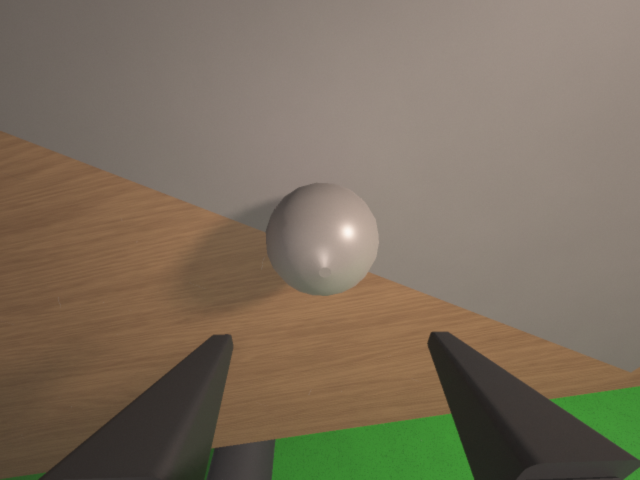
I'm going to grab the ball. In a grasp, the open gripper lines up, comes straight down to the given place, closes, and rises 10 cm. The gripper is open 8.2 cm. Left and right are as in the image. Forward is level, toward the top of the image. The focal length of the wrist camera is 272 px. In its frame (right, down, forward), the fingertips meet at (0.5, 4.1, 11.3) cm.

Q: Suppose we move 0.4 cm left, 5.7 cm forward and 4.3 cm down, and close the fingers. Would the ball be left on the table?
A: Yes.

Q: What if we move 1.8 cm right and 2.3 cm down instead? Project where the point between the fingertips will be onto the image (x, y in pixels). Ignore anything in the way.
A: (364, 301)

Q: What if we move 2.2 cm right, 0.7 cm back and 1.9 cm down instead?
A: (373, 316)

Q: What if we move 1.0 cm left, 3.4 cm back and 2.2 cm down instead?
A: (308, 350)

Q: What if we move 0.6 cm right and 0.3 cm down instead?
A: (345, 333)

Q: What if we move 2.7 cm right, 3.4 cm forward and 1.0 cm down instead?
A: (400, 255)

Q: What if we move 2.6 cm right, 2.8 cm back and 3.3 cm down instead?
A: (371, 325)

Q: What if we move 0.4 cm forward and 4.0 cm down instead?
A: (326, 274)

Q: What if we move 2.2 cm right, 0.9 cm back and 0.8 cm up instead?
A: (385, 367)
